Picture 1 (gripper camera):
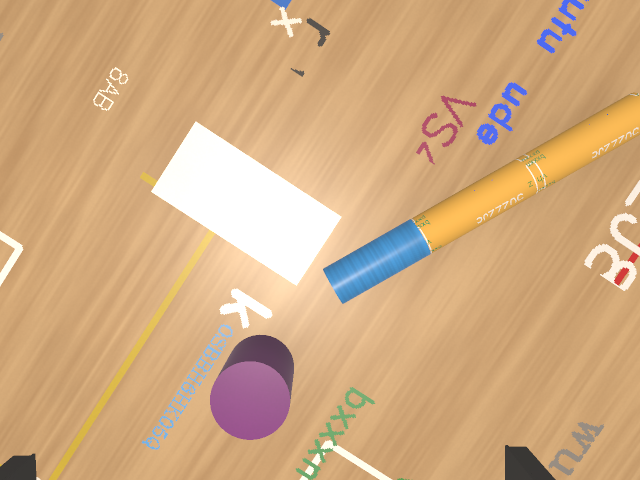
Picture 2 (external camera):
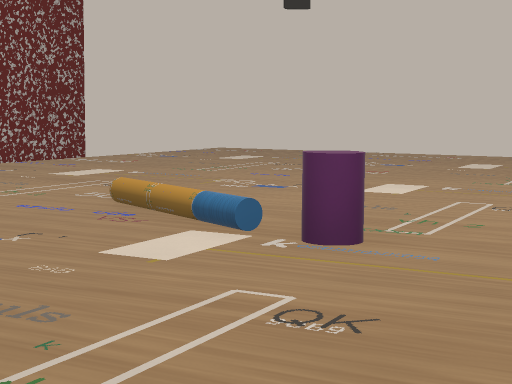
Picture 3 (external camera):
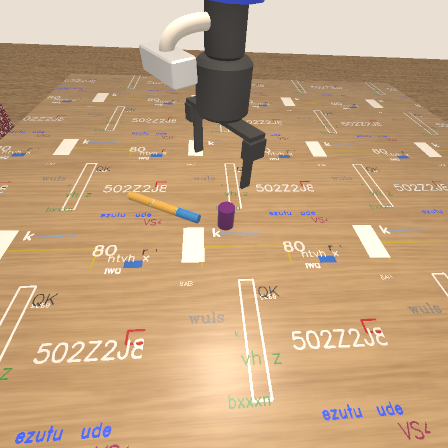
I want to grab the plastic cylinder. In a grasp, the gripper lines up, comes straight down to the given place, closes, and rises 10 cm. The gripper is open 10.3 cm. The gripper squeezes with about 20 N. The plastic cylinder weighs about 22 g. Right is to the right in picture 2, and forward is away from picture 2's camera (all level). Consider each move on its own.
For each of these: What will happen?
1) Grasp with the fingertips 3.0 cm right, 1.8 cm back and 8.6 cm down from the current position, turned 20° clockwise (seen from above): The fingers miss it, and close on air.
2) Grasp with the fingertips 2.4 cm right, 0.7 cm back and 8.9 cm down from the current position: It slips out as the fingers close.
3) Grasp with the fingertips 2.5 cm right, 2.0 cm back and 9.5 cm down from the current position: It slips out as the fingers close.
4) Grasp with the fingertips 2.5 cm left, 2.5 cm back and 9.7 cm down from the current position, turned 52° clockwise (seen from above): A finger catches its edge, and pushes it aside.
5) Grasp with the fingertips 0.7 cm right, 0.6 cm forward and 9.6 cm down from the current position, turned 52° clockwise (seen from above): It slips out as the fingers close.
